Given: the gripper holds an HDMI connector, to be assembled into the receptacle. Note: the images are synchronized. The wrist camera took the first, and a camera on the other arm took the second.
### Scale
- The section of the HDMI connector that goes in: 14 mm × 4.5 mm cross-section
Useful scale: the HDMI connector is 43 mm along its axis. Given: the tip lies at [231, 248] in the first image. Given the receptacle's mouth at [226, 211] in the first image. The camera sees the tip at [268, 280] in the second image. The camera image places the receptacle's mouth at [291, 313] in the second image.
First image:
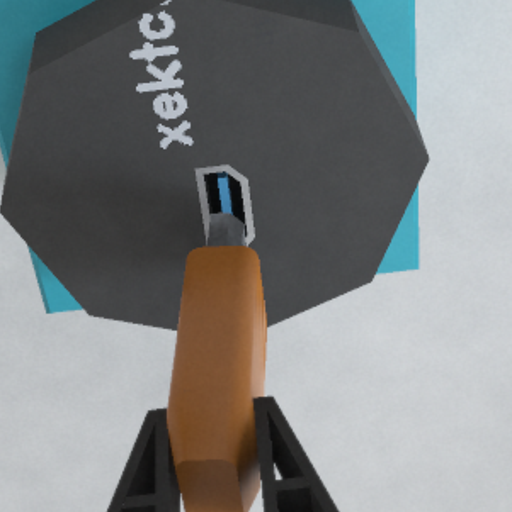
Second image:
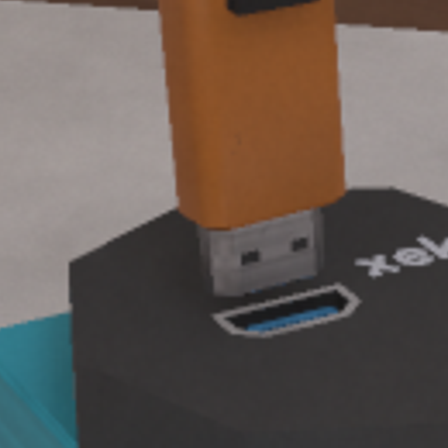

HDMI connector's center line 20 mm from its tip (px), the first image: [223, 349]
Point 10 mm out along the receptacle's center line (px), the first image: [230, 254]
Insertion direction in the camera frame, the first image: [-0.05, -0.59, 0.81]
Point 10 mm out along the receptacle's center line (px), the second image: [292, 233]
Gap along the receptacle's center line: 5 mm
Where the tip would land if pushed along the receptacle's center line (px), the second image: [268, 319]
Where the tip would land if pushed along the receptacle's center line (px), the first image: [229, 227]
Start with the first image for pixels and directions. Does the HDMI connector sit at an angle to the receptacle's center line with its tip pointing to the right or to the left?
Right
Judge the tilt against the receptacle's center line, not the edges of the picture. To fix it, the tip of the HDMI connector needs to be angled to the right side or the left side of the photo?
It needs to be angled to the left side.
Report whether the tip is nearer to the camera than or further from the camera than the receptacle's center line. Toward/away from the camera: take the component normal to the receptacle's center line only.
Further
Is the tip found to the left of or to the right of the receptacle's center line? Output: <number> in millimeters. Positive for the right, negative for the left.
0
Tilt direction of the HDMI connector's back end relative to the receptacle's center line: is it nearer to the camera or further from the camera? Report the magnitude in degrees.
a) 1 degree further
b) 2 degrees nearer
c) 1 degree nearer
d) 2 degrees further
d
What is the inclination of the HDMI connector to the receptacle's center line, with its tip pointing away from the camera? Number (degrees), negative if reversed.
-2
